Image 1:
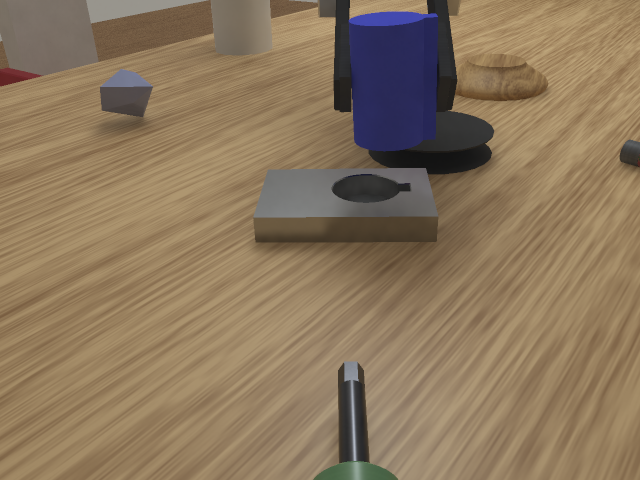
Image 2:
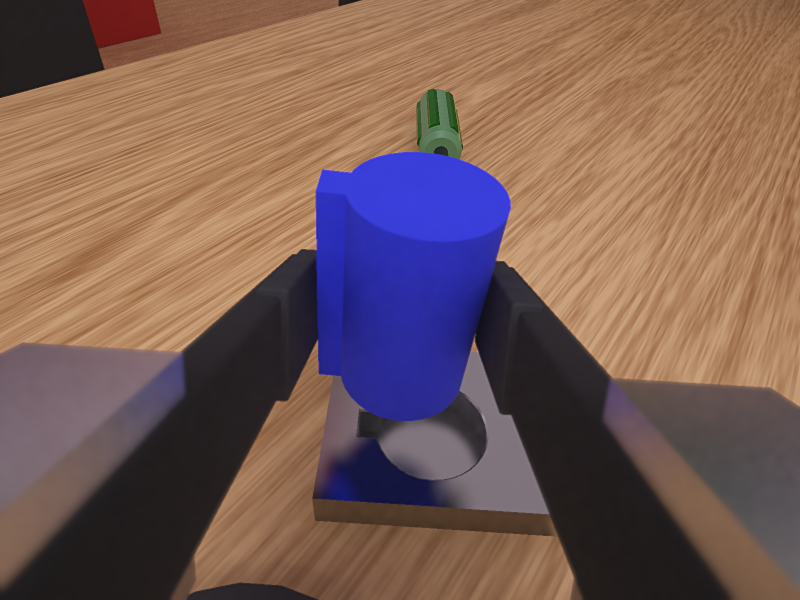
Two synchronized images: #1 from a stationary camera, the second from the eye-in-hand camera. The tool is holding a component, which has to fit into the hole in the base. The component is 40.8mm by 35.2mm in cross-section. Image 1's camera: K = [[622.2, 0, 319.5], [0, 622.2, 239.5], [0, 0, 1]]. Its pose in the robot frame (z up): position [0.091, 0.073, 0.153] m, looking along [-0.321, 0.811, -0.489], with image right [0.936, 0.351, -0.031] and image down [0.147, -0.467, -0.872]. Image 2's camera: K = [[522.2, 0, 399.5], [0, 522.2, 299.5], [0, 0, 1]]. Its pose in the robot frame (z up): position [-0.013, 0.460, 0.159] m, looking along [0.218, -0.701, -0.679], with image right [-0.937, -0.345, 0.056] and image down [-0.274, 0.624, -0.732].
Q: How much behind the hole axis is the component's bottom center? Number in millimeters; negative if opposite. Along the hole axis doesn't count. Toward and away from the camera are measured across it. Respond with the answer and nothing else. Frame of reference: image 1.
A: 0
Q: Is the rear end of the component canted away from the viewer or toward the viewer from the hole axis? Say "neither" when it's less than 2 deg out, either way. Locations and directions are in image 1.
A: neither
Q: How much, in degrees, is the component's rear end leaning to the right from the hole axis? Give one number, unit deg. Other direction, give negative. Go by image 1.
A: -2
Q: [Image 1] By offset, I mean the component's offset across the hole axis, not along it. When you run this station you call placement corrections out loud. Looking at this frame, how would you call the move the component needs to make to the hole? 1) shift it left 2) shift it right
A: 1
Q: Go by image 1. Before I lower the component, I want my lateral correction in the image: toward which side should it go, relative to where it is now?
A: The left.
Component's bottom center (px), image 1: (388, 138)
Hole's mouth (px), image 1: (365, 187)
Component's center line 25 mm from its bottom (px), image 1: (387, 90)
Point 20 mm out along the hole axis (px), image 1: (366, 152)
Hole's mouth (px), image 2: (431, 427)
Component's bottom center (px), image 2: (401, 369)
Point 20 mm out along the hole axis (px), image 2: (438, 389)
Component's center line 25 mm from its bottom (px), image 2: (411, 306)
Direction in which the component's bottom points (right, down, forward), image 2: [-0.10, 0.73, 0.68]
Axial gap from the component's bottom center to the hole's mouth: 28 mm
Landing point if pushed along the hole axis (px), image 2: (396, 424)
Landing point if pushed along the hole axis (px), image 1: (387, 187)
